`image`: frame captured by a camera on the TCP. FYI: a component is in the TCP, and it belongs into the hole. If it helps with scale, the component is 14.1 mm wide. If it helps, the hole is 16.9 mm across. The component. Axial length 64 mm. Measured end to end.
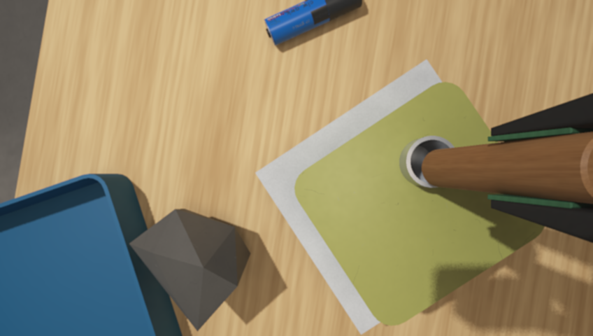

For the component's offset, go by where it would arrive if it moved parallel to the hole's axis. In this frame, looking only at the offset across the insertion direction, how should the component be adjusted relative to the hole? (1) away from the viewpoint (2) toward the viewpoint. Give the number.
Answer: 2
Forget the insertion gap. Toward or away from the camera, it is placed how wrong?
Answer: Too far away from the camera
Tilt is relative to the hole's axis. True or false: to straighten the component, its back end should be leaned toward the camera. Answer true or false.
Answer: true
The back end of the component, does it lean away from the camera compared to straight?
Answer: Yes
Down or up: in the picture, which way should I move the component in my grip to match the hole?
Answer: up
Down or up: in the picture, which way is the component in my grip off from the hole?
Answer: down
